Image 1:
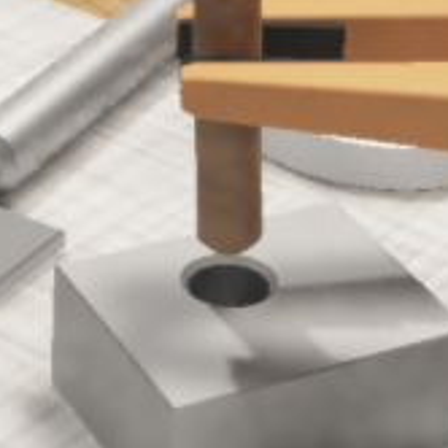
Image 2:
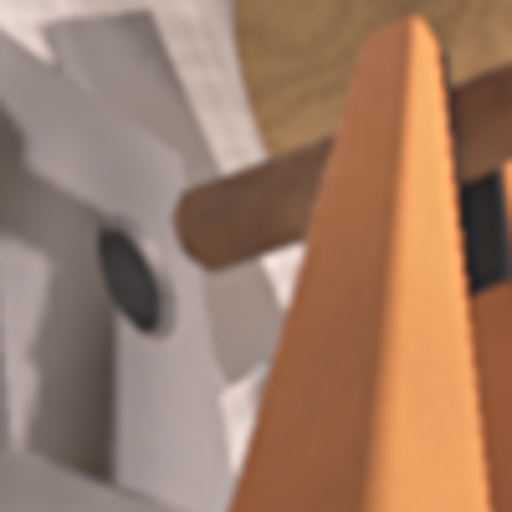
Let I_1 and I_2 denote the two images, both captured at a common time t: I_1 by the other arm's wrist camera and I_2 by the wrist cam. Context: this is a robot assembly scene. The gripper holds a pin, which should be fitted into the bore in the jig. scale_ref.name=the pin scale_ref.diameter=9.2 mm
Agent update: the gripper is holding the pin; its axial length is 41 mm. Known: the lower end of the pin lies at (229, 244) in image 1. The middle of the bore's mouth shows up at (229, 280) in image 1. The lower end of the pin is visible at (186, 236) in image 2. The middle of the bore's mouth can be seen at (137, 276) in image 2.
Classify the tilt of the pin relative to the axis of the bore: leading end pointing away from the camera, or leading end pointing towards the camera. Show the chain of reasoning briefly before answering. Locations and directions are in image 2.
If it were straight, the pin would be seen about 65° from end-on
It's seen about 70° from end-on
Its tail end leans 70 - 65 = 5° away from the camera, so its leading end points towards the camera
=> Towards

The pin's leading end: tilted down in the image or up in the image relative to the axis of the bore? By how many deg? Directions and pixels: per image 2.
2° up

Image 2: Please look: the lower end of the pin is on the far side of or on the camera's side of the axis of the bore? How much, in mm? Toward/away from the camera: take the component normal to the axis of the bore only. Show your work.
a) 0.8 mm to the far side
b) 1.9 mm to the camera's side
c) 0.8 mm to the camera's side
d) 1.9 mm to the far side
Image 2: leading end at (186, 236), bore at (137, 276)
Image 1: leading end at (229, 244), bore at (229, 280)
Let g be the gap along the axis, d the offset away from image 2's camera, and s the offset downward in image 2
s ≈ -2.0 mm
In image 2 it looks 6.0 mm out along the axis: 0.89 g + 0.46 d = 6.0
In image 1 it looks -0.3 mm across the axis (right is positive): -0.87 d + 0.5 s = -0.3
Solving: g = 7.2 mm, d = -0.8 mm
=> c

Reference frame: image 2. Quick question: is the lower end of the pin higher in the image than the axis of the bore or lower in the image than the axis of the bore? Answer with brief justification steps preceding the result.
Leading end at (186, 236), bore at (137, 276)
Gap along the axis ≈ 7.2 mm
Pushed straight in, it lands at (126, 259)
Its miss has a component of 19.7 px up in the image
Scale that way ≈ 9.78 px/mm
Offset = 19.7 / 9.78 = 2.0 mm
=> Higher
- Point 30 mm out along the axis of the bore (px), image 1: (242, 92)
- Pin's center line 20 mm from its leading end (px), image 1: (228, 113)
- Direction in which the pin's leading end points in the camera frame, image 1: [-0.01, 0.92, 0.40]
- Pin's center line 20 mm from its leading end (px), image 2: (371, 168)
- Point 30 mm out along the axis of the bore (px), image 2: (400, 172)
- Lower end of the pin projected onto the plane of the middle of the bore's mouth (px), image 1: (226, 288)

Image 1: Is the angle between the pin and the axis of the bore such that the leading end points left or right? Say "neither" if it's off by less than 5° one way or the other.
neither

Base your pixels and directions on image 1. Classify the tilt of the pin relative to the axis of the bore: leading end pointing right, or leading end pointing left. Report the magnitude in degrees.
4° right
